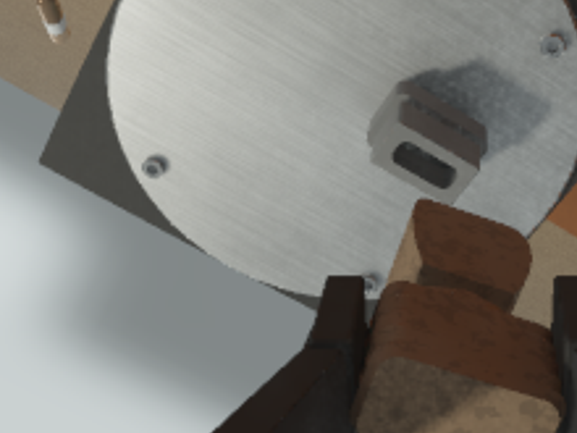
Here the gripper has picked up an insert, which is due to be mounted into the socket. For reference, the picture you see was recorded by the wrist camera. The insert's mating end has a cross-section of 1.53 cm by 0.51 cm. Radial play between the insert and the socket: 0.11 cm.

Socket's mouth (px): (424, 165)
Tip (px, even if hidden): (458, 218)
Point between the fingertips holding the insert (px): (458, 339)
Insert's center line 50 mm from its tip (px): (458, 320)
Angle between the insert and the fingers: 0.0°
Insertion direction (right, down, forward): [0.02, -0.58, 0.82]
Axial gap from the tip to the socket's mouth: 23.0 mm
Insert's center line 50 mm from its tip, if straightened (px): (452, 362)
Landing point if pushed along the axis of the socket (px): (460, 168)

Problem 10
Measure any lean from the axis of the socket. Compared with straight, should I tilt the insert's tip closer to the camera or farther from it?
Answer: Closer to the camera.

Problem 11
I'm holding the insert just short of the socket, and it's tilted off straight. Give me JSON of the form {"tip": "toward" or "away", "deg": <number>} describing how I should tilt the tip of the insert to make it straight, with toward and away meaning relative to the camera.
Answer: {"tip": "toward", "deg": 11.1}

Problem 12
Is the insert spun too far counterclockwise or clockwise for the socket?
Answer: Counterclockwise

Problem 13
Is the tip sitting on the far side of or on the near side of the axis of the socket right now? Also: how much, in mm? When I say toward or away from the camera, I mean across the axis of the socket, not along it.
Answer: Far side, 0.1 mm

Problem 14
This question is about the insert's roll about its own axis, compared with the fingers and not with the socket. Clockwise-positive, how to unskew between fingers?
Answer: -20.0°

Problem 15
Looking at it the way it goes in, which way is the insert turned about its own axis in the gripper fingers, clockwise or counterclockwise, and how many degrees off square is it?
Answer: 20.0° clockwise

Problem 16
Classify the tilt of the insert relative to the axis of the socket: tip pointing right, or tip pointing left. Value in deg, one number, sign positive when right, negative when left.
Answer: -0.4

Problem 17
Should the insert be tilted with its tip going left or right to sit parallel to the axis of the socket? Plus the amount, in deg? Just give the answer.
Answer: Right, 0.4°
